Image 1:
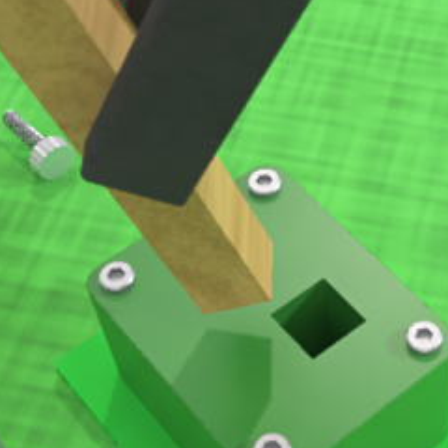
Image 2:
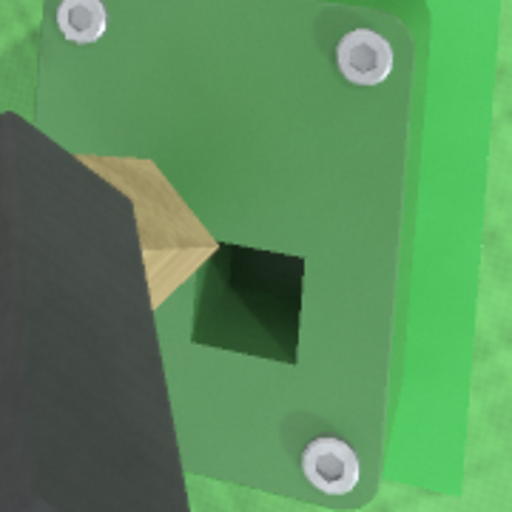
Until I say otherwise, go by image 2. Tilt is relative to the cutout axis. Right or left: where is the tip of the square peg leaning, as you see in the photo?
right
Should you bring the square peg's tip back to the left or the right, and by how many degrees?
The left, 11°
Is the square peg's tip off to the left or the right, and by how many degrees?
The right, 11°
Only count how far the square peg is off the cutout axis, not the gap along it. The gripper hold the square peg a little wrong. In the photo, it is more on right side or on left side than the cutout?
Left side
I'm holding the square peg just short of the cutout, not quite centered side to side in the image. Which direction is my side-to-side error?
Leftward.
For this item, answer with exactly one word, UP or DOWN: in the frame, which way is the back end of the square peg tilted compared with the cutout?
UP
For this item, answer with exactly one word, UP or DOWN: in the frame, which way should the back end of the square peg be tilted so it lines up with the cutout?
DOWN
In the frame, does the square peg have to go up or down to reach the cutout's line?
It has to go down in the frame.
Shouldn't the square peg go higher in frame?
No
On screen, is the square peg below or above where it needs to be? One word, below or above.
above
